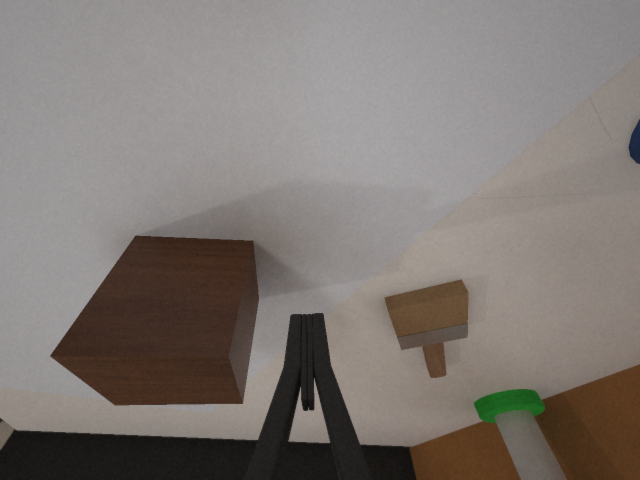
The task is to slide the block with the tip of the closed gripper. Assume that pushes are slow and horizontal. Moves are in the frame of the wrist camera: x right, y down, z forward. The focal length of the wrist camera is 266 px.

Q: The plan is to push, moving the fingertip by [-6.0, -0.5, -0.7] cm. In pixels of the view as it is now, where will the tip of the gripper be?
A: [183, 316]

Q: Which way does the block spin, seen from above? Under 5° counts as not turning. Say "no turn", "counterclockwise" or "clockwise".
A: counterclockwise

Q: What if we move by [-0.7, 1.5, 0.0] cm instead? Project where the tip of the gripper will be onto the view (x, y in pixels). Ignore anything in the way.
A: [294, 350]

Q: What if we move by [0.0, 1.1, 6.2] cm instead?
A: [311, 310]
